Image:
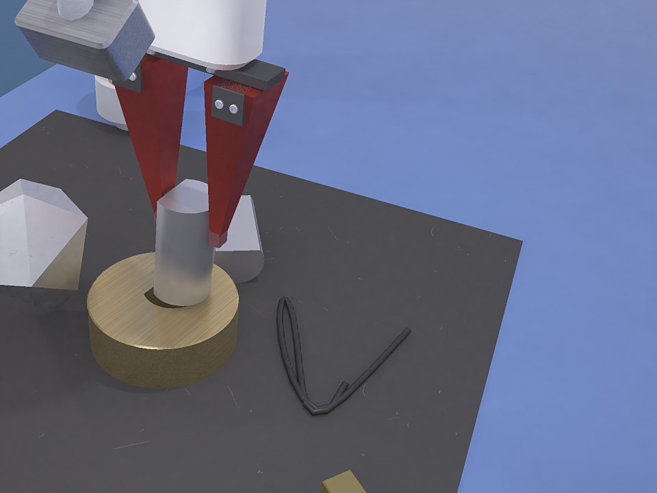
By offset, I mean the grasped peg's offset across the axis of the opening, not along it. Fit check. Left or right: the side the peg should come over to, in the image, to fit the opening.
Left

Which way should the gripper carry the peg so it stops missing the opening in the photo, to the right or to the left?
It should carry it to the left.

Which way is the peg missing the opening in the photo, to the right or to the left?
It's missing it to the right.

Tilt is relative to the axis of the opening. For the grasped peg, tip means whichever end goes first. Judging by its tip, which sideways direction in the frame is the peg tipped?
Left

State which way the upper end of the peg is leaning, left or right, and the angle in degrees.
Right, 3 degrees

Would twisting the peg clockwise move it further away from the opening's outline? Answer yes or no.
No

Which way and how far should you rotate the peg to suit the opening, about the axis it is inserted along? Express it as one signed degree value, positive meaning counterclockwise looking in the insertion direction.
-8°

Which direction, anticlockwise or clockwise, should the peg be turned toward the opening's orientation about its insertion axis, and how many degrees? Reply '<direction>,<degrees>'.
clockwise,8
